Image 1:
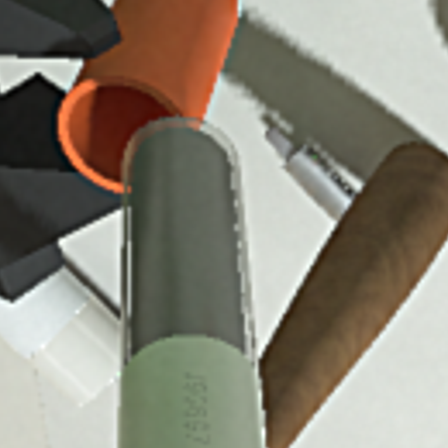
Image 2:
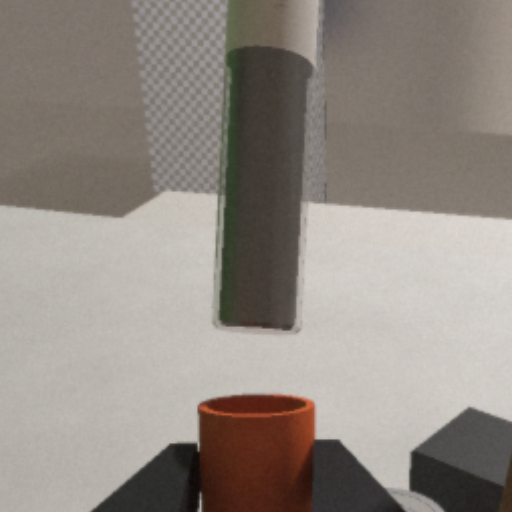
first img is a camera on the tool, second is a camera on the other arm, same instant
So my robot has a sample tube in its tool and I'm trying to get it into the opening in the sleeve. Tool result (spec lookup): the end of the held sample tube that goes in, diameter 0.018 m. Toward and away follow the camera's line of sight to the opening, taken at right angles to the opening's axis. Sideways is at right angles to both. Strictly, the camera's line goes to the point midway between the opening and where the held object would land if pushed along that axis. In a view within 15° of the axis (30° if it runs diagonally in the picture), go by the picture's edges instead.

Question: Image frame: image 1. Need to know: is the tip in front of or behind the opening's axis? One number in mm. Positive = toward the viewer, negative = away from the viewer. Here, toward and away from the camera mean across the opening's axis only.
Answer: 8
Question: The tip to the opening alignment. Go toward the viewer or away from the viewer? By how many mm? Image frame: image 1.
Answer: away, 8 mm
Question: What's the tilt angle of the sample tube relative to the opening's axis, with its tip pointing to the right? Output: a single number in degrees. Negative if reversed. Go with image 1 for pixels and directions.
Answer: -10.8
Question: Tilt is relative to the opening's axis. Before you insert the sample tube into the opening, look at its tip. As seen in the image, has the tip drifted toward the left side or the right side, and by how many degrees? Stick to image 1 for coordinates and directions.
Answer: The left side, 10.8 degrees
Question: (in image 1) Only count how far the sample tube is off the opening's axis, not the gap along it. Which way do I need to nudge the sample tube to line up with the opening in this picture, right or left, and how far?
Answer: Left, 10 mm
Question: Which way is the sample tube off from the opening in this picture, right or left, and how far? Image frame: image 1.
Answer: Right, 10 mm
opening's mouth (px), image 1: (125, 136)
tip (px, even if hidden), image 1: (182, 164)
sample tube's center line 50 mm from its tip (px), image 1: (189, 370)
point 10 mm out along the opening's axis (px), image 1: (111, 169)
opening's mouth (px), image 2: (257, 404)
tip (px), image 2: (257, 331)
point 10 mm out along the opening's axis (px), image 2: (256, 352)
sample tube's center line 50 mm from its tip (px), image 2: (269, 85)
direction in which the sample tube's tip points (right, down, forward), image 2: [-0.05, 1.00, 0.00]
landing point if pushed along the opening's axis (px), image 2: (258, 392)
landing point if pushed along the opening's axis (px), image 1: (196, 123)
